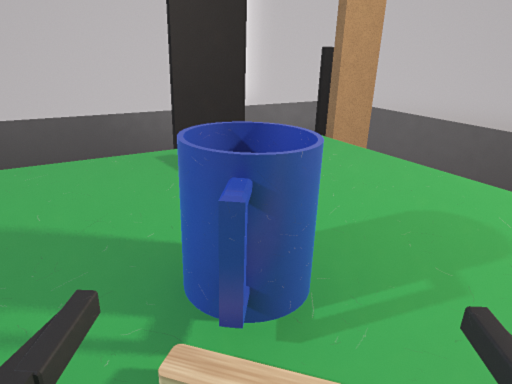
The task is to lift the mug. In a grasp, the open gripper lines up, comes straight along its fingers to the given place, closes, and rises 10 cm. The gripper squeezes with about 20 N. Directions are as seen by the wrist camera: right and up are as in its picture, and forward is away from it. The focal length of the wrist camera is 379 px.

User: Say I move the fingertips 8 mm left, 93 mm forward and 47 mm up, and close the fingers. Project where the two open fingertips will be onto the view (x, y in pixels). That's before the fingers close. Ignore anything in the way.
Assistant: (159, 158) and (346, 164)

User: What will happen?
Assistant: A finger catches its edge, and pushes it aside.
